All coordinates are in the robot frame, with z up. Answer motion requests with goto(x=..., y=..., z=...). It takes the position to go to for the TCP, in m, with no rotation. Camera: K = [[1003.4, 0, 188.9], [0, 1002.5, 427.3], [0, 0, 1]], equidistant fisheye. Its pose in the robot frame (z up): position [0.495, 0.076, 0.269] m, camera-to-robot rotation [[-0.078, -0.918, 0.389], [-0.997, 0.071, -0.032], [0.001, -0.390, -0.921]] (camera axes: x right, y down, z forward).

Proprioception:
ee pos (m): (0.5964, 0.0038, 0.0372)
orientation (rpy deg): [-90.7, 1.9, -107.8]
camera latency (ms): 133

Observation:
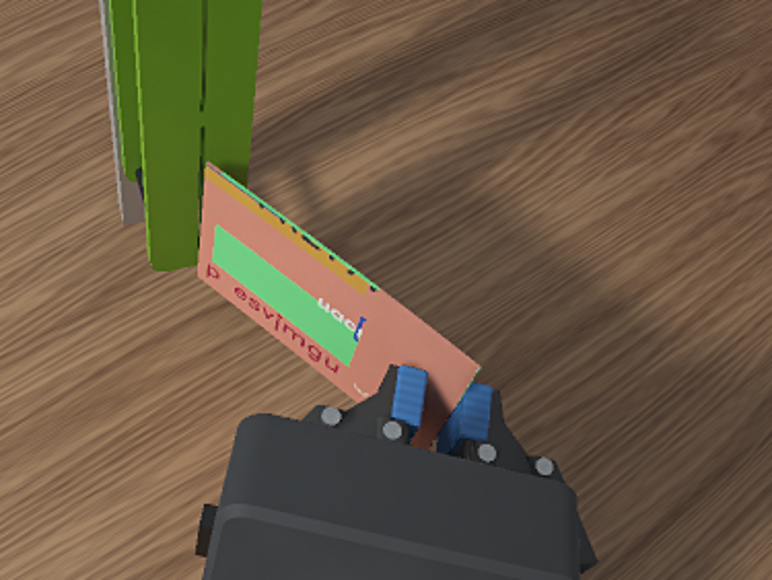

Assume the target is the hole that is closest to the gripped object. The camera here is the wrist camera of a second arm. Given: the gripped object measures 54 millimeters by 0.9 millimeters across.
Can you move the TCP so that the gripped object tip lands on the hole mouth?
goto(x=0.5981, y=0.0039, z=0.0493)
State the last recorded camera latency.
133 ms
